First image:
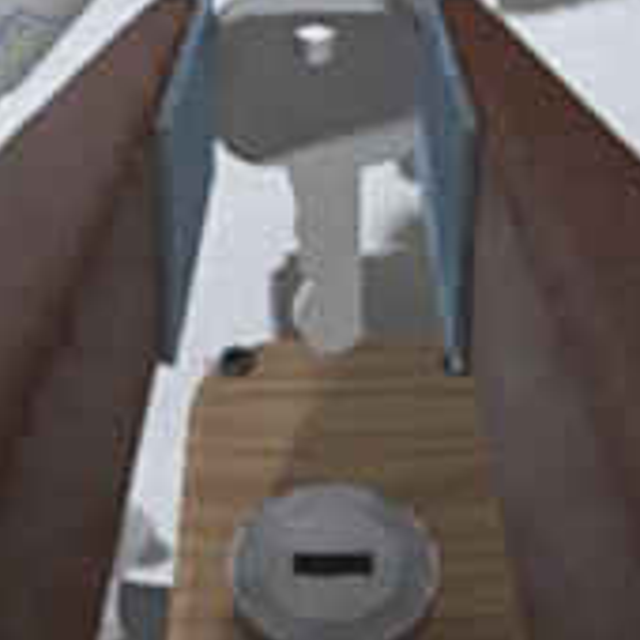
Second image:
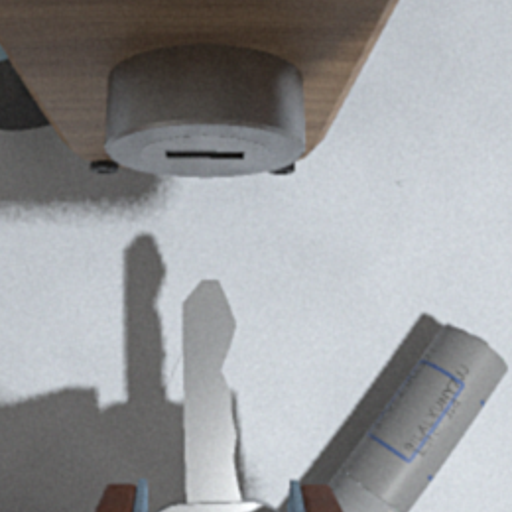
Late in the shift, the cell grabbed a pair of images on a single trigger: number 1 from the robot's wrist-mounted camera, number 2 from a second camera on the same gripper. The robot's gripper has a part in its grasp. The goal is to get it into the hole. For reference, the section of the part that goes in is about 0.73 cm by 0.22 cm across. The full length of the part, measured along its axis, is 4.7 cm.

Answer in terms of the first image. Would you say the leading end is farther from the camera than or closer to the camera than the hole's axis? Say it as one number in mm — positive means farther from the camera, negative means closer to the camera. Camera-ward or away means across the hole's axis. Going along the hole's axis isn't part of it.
+20.8
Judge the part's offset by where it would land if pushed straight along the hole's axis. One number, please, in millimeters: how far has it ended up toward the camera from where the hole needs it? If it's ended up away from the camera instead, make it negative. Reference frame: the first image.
-20.8 mm
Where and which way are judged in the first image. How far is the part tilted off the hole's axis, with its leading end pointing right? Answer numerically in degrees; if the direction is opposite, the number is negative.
+1
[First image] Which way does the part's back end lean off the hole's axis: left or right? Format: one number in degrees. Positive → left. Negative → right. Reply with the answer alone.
+1
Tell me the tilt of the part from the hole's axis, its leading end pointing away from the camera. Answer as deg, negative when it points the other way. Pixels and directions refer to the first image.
0
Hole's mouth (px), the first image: (332, 564)
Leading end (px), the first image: (326, 345)
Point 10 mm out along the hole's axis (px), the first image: (333, 517)
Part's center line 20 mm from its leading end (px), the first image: (322, 219)
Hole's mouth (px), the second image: (205, 154)
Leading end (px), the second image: (210, 280)
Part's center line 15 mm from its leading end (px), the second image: (212, 397)
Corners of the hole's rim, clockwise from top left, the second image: (164, 150), (245, 150), (243, 158), (166, 158)
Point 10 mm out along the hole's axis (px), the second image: (204, 251)
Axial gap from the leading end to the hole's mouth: 10.9 mm
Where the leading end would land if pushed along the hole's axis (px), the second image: (210, 197)
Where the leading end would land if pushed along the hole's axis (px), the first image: (326, 403)
